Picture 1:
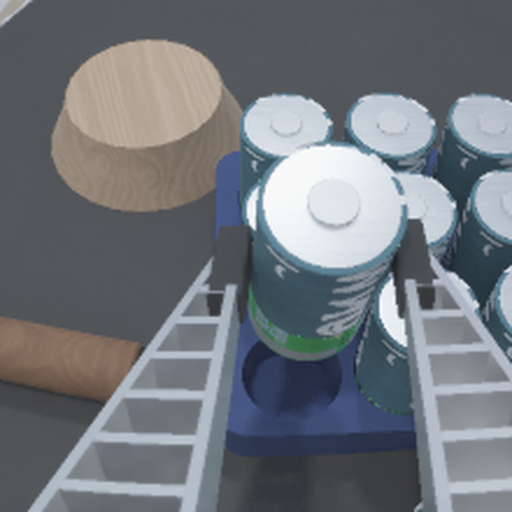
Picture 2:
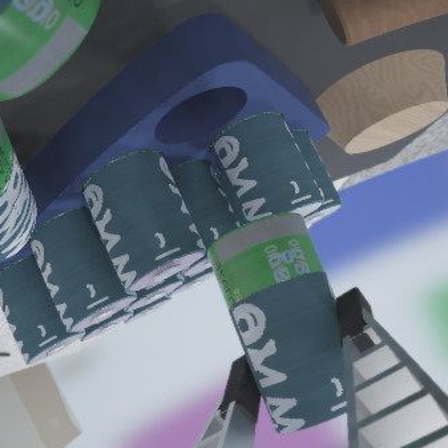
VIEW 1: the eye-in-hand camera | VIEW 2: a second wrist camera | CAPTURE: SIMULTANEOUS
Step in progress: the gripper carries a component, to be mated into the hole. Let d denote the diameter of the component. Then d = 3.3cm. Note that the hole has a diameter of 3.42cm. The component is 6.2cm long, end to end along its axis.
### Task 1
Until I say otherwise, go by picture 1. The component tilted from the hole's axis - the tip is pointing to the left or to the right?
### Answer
Left
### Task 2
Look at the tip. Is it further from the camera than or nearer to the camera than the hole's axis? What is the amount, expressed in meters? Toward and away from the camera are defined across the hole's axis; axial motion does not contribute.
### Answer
0.0003 m nearer
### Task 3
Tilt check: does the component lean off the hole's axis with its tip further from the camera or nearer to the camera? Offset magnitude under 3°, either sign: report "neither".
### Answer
Further
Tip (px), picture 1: [305, 306]
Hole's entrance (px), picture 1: [292, 373]
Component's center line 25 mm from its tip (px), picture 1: [315, 271]
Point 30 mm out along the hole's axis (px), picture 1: [298, 332]
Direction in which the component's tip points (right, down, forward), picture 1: [0.00, 0.50, 0.87]
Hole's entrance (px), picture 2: [201, 116]
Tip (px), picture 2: [255, 235]
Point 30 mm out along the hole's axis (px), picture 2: [236, 190]
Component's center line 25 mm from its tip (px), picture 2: [283, 306]
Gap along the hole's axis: 0.0465 m
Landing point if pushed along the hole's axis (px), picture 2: [198, 117]
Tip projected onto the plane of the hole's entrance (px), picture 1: [295, 375]
